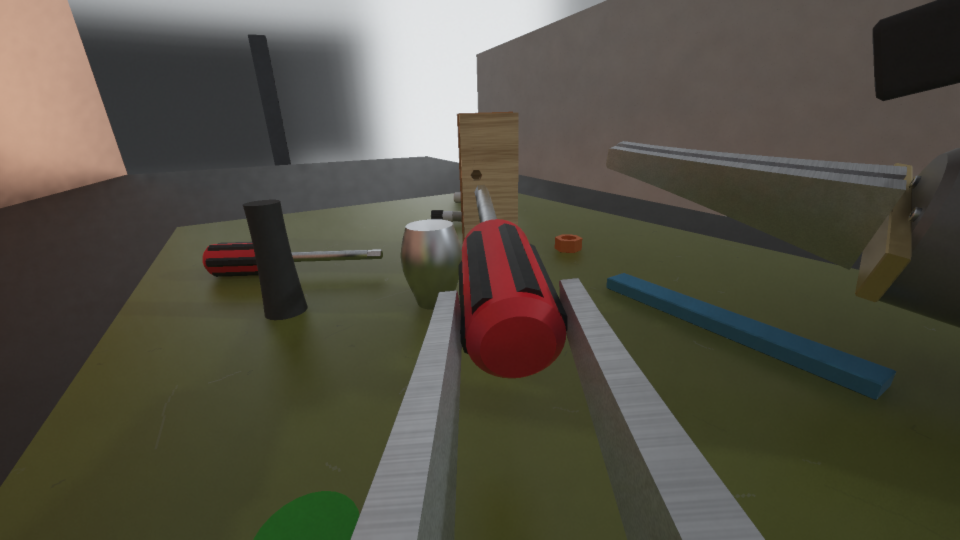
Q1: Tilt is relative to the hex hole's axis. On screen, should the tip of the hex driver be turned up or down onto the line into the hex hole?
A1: down
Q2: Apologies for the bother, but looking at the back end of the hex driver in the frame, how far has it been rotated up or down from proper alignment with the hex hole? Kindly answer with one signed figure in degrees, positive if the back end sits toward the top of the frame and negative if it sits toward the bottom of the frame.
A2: -7°
